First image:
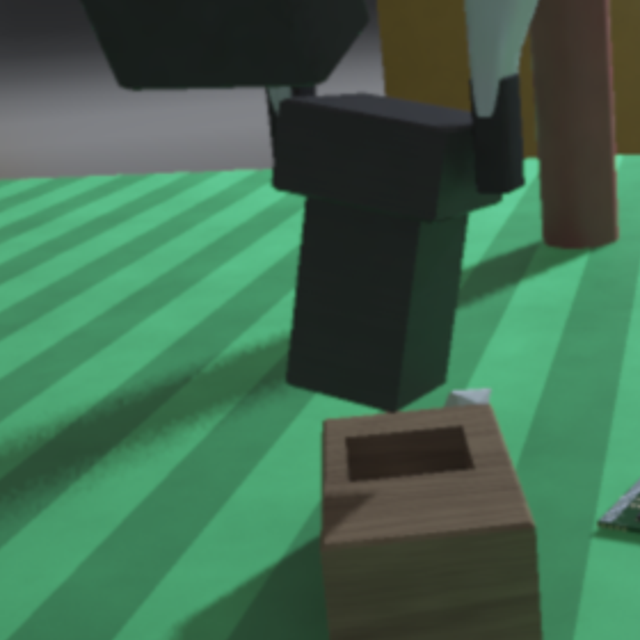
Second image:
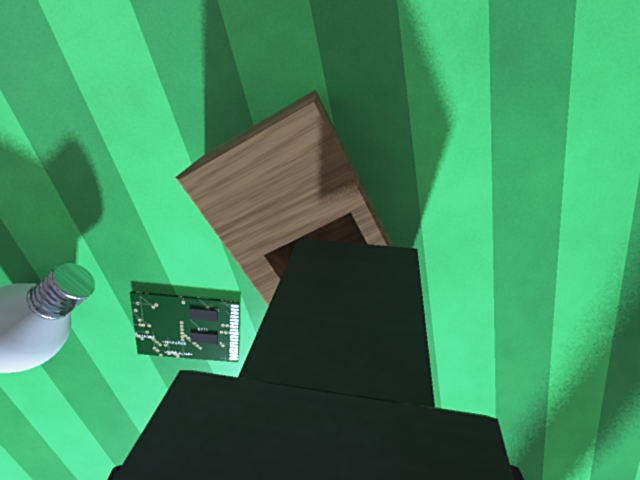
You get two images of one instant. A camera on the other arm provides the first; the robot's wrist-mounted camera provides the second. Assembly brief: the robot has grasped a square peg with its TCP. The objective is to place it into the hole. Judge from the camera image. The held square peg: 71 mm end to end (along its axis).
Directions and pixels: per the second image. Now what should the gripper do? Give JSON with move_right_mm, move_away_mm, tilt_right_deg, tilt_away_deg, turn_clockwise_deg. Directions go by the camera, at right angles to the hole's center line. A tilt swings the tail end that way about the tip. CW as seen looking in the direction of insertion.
{"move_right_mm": -7.1, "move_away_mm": 6.1, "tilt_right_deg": 11, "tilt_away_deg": -4, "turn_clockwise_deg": -28}

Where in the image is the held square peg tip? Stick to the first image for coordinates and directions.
(367, 386)

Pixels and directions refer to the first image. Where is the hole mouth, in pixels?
(407, 452)

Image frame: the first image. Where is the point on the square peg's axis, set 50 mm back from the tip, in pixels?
(390, 194)

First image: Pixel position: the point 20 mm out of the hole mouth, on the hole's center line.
(401, 380)

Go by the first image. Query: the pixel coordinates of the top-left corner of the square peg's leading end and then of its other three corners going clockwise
(290, 386), (343, 361), (440, 386), (393, 414)

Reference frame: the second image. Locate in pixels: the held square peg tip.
(353, 287)

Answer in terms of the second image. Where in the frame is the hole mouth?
(328, 272)

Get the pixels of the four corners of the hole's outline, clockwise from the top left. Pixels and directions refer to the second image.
(263, 255), (350, 212), (391, 288), (310, 323)

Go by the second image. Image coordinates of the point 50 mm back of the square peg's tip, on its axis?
(326, 474)

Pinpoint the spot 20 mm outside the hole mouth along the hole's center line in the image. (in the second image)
(331, 307)

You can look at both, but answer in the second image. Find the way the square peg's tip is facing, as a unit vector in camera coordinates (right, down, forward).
[0.18, -0.51, 0.84]

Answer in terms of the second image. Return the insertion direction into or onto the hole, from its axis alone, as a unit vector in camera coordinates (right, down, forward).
[0.00, -0.43, 0.90]

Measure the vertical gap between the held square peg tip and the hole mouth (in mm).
20.3 mm

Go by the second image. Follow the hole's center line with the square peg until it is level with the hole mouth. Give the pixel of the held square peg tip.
(348, 254)

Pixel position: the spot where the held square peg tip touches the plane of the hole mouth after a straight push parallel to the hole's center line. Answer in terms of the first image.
(374, 460)
